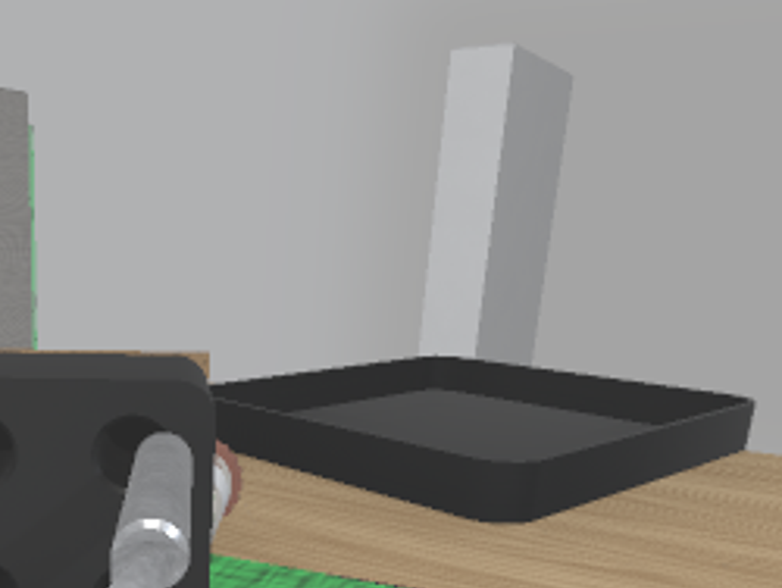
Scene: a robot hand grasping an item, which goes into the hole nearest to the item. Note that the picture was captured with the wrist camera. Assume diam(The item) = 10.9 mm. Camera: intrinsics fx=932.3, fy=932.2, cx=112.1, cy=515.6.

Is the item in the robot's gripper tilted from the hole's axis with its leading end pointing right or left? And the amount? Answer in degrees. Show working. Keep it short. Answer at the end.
Leading end at (164, 458)
50 mm back along its center line: (151, 546)
If it were straight, that would be at (164, 546)
The difference has a component of 13.4 px left
At about 7.04 px/mm, that's 13.4 / 7.04 = 1.9 mm
Its rear end leans asin(1.9 / 50) = 2° that way, so its leading end points right
=> Right, 2°
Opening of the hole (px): (132, 455)
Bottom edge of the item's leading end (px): (163, 480)
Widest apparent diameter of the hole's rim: 73 px
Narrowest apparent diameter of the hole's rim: 70 px
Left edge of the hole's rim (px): (96, 455)
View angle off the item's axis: 15°
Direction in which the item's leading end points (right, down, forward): [0.09, -0.31, 0.95]
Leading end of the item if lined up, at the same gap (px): (132, 456)
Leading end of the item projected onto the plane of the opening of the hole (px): (164, 458)
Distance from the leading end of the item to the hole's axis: 6.1 mm
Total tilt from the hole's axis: 2°
